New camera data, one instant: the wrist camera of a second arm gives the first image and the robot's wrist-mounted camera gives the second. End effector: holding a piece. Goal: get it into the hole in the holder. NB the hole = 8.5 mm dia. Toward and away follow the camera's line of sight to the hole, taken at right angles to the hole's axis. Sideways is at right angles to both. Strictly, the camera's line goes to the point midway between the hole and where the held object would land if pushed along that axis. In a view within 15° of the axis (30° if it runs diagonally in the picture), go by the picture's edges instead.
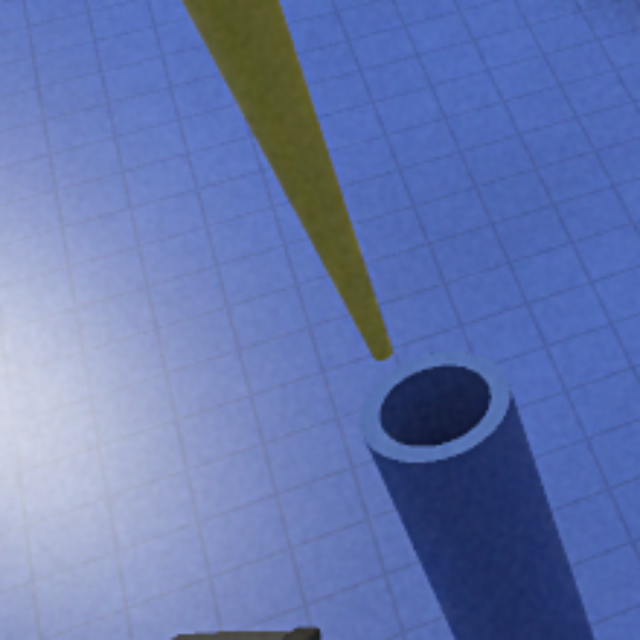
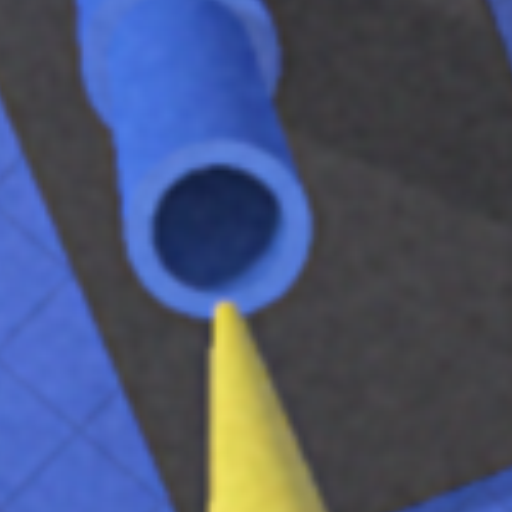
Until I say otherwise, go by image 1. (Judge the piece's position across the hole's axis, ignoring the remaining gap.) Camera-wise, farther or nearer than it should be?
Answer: Nearer
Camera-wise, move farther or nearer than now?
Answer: Farther
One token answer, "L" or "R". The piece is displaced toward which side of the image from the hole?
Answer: L
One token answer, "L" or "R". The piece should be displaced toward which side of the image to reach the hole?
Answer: R
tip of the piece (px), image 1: (382, 353)
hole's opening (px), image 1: (435, 405)
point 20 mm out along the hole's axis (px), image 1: (363, 220)
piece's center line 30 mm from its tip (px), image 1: (240, 20)
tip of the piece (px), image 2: (226, 312)
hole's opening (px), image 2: (218, 229)
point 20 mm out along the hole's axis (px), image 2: (237, 317)
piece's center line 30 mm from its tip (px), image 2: (259, 478)
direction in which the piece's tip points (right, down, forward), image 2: [-0.19, -0.27, 0.94]
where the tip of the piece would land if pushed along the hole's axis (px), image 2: (218, 273)
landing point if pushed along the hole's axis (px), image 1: (415, 431)
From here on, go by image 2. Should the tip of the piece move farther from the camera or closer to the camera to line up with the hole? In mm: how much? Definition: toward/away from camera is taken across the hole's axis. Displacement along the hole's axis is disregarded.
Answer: closer, 3 mm
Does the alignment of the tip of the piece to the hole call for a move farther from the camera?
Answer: no
